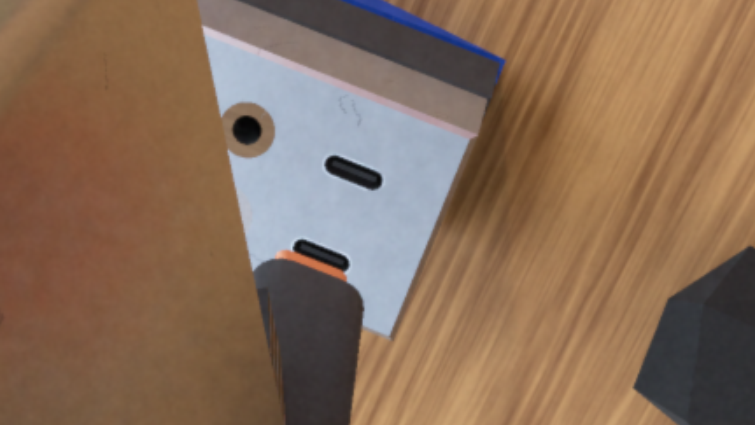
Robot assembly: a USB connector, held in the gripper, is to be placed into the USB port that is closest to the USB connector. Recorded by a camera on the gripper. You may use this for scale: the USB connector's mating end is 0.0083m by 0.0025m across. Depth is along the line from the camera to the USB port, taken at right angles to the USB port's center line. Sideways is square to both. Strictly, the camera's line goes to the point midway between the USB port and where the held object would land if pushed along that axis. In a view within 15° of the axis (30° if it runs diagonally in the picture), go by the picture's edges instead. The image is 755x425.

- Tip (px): (311, 268)
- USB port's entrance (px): (353, 172)
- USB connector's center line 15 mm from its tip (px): (296, 338)
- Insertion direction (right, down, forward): [0.14, -0.25, 0.96]
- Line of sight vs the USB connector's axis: 29°
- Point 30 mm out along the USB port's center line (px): (319, 228)
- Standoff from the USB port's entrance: 47 mm
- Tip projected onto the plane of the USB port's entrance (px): (366, 172)
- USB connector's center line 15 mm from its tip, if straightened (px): (285, 312)
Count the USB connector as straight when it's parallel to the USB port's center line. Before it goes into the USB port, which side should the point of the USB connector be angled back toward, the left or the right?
It should be angled back toward the right.
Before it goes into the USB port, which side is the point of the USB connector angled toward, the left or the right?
It's angled toward the left.
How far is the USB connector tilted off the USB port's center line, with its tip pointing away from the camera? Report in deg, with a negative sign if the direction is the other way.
-8
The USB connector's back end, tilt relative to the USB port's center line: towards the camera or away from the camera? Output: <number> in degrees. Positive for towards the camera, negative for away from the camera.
-8
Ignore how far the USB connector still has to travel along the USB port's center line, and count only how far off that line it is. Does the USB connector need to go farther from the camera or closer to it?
Farther from the camera, by 1 mm.
